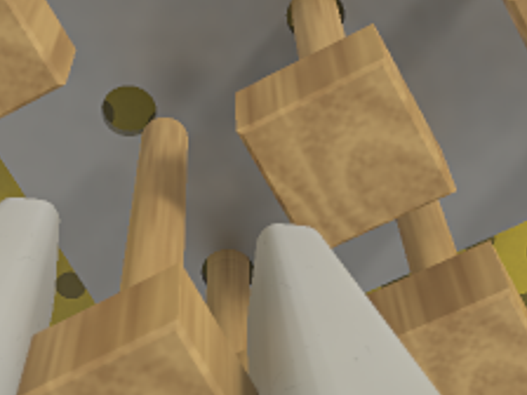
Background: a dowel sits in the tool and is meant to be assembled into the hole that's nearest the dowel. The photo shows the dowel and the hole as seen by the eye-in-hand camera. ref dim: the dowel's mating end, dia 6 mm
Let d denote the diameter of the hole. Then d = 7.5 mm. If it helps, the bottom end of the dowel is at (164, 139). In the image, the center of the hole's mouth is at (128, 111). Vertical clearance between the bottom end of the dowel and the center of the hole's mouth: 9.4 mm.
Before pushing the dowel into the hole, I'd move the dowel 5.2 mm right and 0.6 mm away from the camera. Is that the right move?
No. That move goes the wrong way. Tilt the dowel's tail end 5 degrees away from the camera, pivoting on its leading end. Move the dowel 5.2 mm left and 0.6 mm away from the camera. Then push it straight in.
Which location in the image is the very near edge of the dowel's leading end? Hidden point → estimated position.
(167, 117)
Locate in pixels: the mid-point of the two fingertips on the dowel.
(154, 267)
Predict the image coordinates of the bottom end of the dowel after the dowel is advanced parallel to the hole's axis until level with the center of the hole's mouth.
(167, 112)
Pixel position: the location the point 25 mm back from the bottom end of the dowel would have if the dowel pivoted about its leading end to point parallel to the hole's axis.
(155, 227)
